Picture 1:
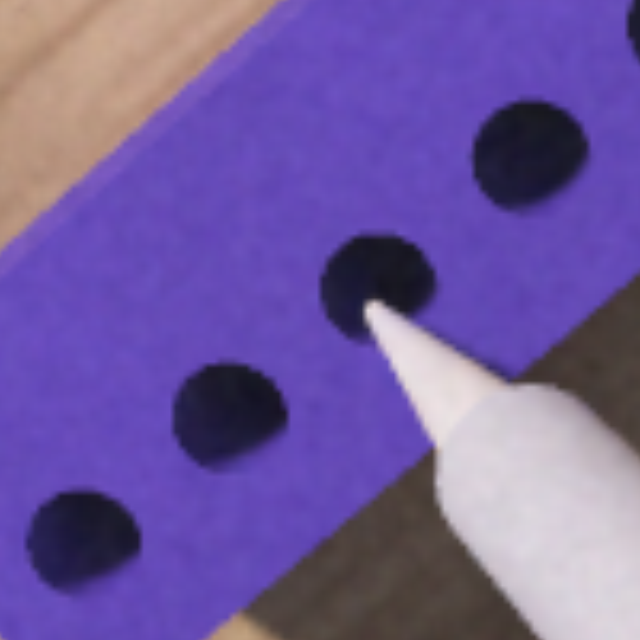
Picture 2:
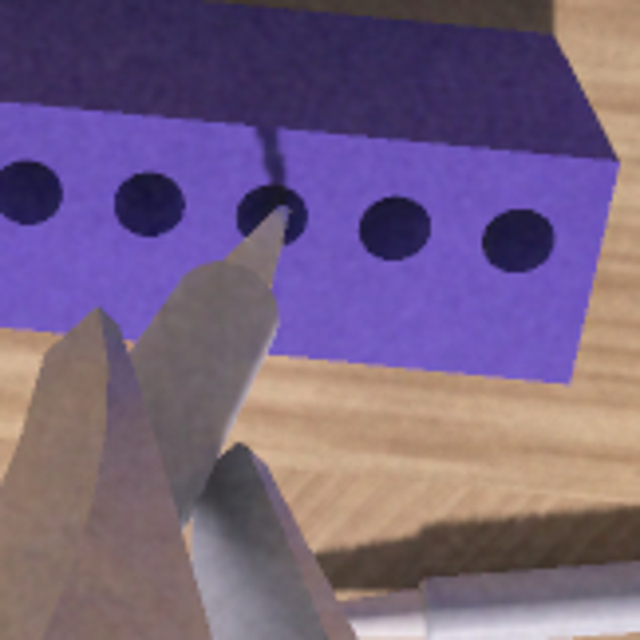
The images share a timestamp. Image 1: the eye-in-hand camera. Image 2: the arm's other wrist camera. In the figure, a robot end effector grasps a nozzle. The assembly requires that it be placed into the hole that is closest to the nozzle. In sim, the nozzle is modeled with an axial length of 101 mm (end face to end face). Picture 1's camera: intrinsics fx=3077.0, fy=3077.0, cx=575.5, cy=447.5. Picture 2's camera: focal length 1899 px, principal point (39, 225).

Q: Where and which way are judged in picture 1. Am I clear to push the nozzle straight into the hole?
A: Not yet. Swing the nozzle's back end 15° left, pivoting on its tip. Shift the nozzle 1 mm up in the image. Then push it straight in.

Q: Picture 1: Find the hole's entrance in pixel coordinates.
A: (378, 290)

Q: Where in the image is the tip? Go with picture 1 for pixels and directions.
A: (375, 311)

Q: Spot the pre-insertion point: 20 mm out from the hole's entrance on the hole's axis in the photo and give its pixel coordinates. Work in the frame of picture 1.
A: (359, 359)

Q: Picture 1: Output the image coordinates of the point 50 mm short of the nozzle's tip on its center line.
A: (561, 512)

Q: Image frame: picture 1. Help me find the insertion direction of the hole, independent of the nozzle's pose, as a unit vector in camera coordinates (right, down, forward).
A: [0.00, -0.27, 0.96]

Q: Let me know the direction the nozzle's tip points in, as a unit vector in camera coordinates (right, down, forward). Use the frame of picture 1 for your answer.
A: [-0.26, -0.26, 0.93]

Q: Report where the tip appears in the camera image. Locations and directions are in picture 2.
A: (283, 211)

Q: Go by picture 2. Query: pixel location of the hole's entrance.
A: (271, 216)

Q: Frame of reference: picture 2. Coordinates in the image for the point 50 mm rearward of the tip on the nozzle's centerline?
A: (209, 339)

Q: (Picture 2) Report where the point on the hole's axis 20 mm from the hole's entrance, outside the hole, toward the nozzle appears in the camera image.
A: (279, 297)

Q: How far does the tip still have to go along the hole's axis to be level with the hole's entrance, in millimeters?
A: 0 mm

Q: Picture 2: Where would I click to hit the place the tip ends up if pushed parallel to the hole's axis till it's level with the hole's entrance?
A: (282, 210)

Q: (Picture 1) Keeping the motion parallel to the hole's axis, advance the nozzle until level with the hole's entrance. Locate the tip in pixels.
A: (375, 310)

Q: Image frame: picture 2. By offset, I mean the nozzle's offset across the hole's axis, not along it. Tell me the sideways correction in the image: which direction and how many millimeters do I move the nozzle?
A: Left, 1 mm

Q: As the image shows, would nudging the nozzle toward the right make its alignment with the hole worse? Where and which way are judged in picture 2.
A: Yes

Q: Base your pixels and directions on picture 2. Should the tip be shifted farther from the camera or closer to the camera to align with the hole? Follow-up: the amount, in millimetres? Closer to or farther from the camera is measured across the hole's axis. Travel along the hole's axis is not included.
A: Farther, 1 mm
